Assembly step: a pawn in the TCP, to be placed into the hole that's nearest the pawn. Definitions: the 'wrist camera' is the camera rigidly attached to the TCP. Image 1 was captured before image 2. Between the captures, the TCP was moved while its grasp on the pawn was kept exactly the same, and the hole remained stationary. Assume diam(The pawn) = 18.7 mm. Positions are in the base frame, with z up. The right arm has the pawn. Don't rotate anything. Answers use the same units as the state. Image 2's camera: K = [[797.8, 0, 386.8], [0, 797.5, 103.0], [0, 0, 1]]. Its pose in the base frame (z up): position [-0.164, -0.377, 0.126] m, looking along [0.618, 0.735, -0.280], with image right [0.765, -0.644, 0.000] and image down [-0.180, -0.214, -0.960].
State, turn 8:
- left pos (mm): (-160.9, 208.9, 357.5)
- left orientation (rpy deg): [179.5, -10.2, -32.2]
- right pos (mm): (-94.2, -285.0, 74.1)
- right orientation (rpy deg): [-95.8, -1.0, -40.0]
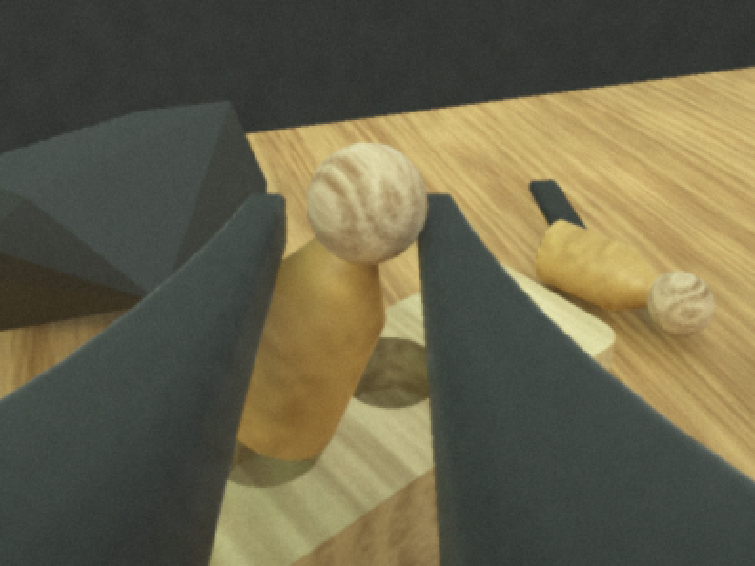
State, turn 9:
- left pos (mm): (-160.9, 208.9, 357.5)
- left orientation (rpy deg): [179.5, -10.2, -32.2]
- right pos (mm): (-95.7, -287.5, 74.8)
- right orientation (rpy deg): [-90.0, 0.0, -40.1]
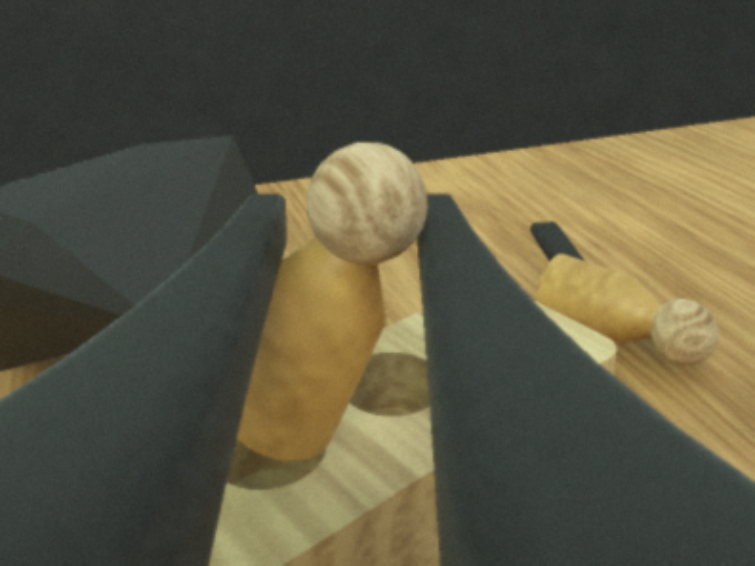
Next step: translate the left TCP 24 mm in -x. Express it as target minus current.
(-24.0, 0.0, 0.0)
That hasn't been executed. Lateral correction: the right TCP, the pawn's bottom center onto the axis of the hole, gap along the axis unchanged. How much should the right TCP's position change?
(0.8, 4.6, 0.0)
